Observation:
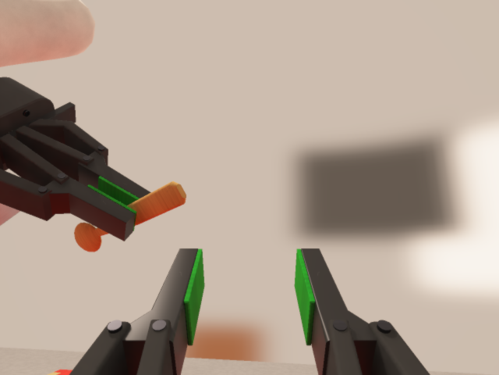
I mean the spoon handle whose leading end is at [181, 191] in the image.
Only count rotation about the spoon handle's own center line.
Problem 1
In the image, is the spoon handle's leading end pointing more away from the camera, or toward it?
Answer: toward
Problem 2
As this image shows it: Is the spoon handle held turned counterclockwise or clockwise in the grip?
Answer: clockwise
